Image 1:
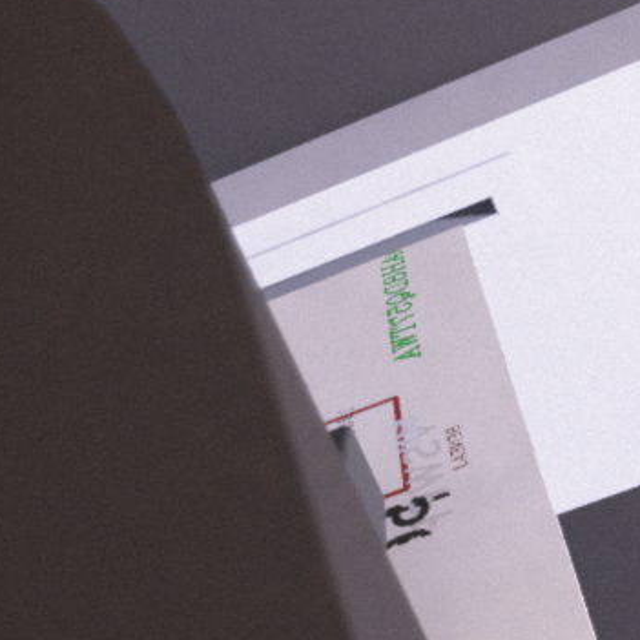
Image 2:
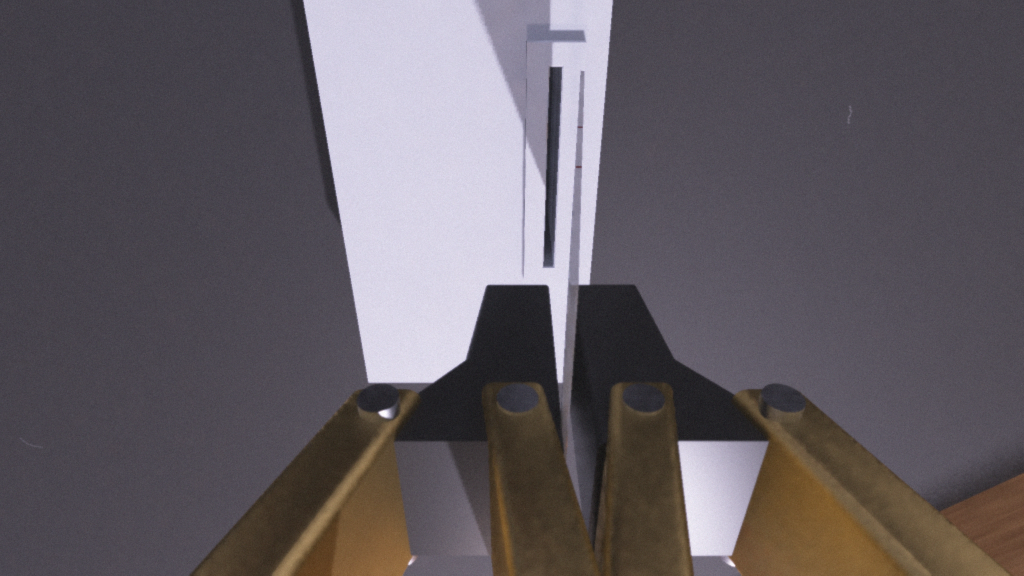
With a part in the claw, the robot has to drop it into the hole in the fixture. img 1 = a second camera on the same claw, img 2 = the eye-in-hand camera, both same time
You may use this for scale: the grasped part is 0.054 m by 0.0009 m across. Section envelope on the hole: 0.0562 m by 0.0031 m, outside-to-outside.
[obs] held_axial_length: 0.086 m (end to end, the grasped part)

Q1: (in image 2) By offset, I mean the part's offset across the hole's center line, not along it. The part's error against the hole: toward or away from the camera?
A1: Toward
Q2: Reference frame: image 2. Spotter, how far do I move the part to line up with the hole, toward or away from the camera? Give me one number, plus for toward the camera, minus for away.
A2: -3.2 mm
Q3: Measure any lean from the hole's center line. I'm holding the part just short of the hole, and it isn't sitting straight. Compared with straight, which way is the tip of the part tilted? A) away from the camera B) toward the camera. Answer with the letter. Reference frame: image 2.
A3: A
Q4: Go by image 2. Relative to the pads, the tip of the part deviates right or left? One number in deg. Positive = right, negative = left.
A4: 6
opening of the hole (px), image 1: (335, 269)
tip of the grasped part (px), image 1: (294, 293)
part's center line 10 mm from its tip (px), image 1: (293, 324)
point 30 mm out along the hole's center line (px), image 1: (330, 340)
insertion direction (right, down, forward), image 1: [0.03, -0.29, 0.96]
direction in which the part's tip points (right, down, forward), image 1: [-0.01, -0.38, 0.92]
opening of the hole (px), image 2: (551, 176)
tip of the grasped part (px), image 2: (575, 188)
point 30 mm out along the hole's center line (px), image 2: (559, 228)
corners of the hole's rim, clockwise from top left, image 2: (549, 66), (562, 66), (553, 267), (543, 267)
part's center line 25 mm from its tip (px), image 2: (573, 237)
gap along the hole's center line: 1.79 cm
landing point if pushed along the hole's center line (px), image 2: (569, 161)
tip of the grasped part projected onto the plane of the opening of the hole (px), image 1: (300, 255)
